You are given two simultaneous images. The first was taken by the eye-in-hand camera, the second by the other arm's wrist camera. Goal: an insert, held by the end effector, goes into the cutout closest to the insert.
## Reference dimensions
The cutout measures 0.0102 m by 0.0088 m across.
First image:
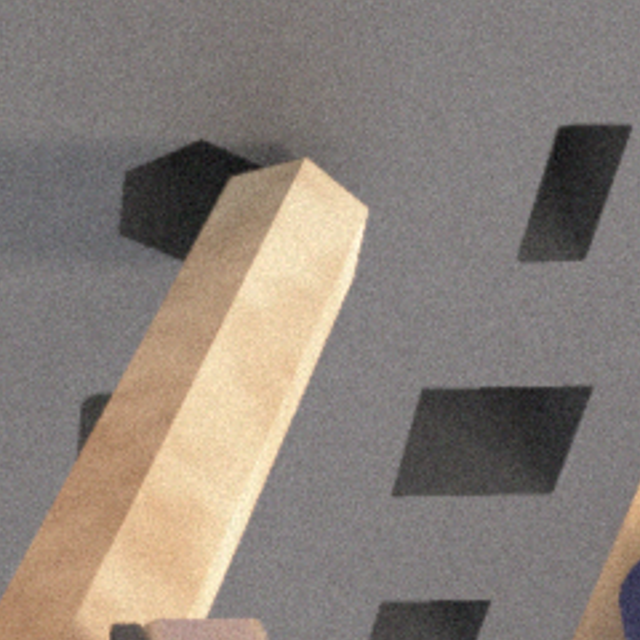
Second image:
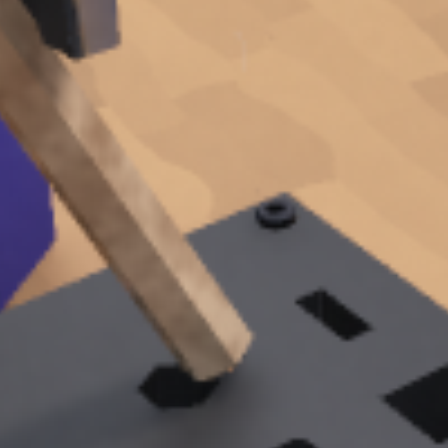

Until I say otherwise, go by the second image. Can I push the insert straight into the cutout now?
No. Swing the insert's tail end 24.6° right and 2.5° away from the camera, pivoting on its tip. Move the insert 5.1 mm left and 3.0 mm toward the camera. Then slide it straight in.
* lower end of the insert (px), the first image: (293, 224)
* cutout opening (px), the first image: (192, 202)
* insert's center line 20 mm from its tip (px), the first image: (202, 410)
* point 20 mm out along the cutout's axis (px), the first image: (225, 450)
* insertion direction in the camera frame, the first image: [0.00, -0.81, 0.59]
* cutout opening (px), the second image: (178, 385)
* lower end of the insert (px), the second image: (218, 353)
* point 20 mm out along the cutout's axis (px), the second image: (166, 249)
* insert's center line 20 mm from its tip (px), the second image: (137, 239)
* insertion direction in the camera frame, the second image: [0.00, 0.82, 0.58]
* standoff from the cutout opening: 2.0 mm
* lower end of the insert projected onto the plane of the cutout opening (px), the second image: (219, 367)
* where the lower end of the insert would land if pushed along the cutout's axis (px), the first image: (289, 201)

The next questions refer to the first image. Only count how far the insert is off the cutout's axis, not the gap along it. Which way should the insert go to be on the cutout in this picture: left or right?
left

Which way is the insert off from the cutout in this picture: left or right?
right
